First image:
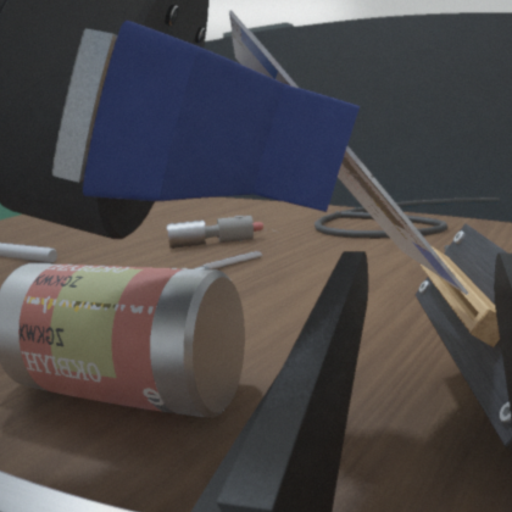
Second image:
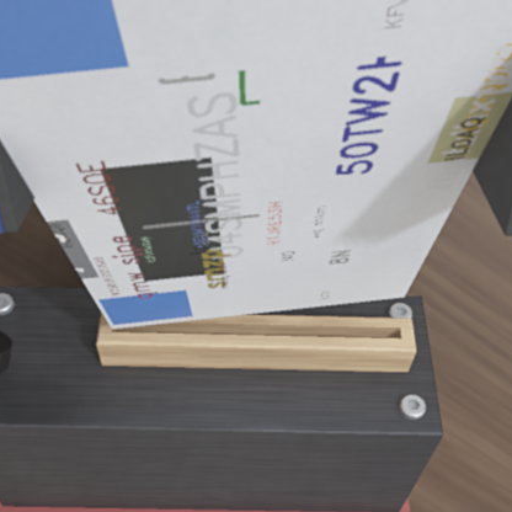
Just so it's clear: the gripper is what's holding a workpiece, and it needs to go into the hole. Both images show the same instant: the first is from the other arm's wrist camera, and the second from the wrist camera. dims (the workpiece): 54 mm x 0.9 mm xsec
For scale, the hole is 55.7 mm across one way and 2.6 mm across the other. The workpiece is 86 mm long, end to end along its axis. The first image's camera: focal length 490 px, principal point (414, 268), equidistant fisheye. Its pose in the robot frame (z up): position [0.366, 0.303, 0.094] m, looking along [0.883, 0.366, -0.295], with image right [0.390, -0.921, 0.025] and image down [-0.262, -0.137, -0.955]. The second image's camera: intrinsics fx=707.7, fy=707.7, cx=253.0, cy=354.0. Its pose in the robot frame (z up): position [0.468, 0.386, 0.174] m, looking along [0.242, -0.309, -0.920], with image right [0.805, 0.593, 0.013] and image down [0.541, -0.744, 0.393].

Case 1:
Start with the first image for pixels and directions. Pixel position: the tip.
(430, 268)

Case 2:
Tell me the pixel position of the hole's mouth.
(446, 281)

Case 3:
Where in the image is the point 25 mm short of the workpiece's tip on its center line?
(377, 206)

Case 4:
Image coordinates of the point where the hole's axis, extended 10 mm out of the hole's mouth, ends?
(420, 264)

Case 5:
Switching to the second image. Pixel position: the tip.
(258, 310)

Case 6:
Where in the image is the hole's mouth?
(257, 329)

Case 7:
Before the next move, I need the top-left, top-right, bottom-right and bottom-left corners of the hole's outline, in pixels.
(112, 320), (400, 327), (401, 338), (111, 332)

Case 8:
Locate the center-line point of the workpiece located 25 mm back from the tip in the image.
(258, 253)

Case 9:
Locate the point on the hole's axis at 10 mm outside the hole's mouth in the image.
(259, 298)

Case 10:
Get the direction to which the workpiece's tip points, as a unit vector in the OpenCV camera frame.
[0.01, 0.29, 0.96]

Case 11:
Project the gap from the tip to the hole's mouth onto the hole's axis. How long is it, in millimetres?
6.8 mm

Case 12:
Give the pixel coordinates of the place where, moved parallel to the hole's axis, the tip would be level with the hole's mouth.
(257, 332)

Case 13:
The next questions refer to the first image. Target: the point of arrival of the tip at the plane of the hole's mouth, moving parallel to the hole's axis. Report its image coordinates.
(447, 280)

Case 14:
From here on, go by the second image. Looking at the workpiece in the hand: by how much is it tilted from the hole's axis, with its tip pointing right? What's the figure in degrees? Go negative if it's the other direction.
+1

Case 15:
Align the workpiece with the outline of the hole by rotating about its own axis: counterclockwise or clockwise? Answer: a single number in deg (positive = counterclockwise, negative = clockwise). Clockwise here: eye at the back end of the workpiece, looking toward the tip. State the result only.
-7

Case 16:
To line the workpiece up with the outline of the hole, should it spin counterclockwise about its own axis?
No

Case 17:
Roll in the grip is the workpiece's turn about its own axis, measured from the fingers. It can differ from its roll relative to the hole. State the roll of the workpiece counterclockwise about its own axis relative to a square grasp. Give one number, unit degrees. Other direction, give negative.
+7

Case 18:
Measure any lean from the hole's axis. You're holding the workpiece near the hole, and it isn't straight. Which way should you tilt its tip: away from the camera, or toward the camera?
toward

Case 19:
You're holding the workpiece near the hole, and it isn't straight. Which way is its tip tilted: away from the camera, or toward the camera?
away

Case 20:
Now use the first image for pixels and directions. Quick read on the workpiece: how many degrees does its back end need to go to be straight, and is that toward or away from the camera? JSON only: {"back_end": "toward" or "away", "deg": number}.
{"back_end": "away", "deg": 4}

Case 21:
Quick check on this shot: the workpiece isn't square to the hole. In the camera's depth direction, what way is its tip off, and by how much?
Away from the camera, 4°
